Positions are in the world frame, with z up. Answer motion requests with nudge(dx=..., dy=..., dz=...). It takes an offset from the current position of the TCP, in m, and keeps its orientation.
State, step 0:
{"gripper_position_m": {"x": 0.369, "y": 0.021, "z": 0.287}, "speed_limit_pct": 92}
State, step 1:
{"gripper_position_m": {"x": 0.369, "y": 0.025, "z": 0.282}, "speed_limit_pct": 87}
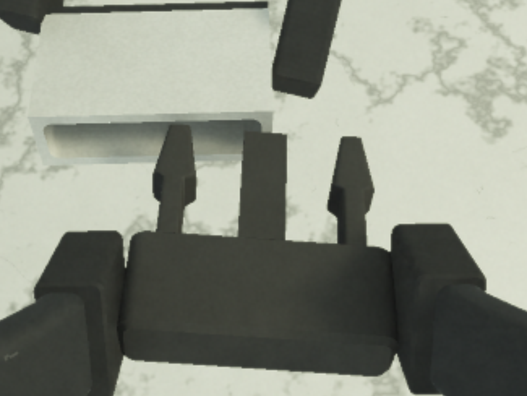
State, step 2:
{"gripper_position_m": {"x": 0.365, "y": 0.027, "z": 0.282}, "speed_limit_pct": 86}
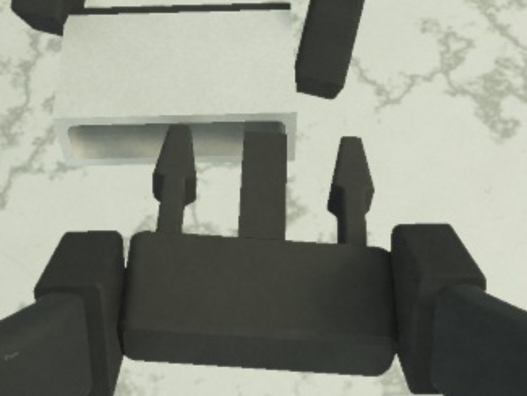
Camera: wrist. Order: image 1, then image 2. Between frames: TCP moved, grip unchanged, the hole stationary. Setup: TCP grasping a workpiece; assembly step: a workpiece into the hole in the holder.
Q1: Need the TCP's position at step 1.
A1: {"x": 0.369, "y": 0.025, "z": 0.282}
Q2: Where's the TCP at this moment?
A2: {"x": 0.365, "y": 0.027, "z": 0.282}
